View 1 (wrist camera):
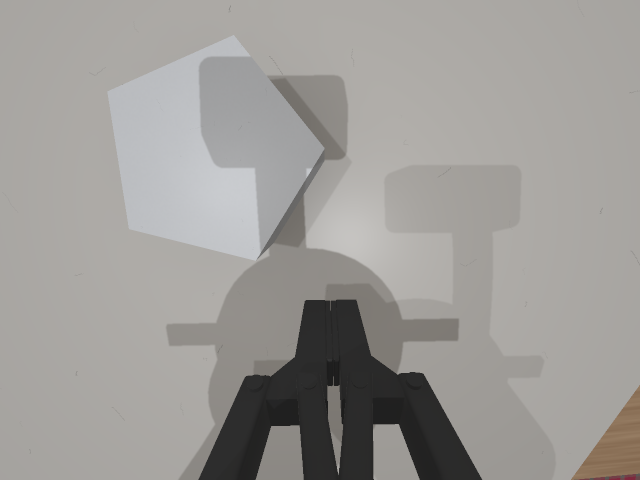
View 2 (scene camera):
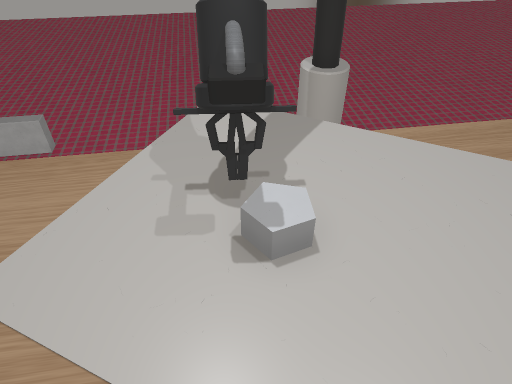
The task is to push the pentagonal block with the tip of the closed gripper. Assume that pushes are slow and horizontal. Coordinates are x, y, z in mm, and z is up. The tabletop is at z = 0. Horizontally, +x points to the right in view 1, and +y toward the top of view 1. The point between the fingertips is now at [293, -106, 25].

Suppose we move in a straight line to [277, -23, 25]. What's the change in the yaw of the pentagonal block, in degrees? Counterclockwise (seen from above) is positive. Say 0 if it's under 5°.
35

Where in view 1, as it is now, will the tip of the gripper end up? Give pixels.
[287, 89]

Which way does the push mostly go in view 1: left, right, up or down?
up

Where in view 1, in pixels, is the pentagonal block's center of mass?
[228, 162]

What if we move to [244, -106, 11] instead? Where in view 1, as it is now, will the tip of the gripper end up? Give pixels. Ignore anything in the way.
[219, 299]

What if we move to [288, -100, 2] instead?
[319, 282]

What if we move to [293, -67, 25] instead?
[331, 214]

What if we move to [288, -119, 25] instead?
[317, 343]

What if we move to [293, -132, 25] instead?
[330, 373]

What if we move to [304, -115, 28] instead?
[358, 338]

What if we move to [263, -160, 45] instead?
[245, 478]
